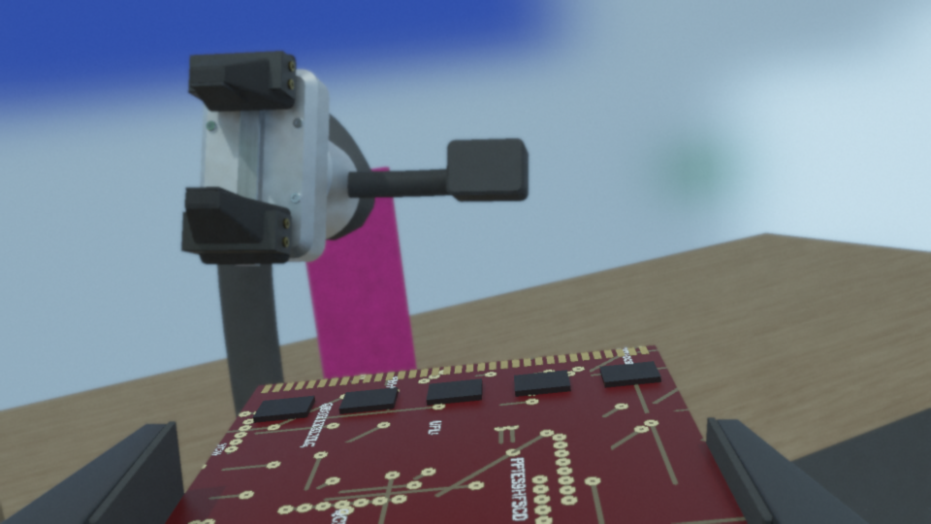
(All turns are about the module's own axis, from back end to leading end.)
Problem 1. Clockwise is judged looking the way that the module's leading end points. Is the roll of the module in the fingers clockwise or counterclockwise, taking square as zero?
Counterclockwise
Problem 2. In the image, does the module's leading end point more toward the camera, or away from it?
Away
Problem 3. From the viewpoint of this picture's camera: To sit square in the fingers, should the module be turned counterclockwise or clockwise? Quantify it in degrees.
Clockwise, 6°
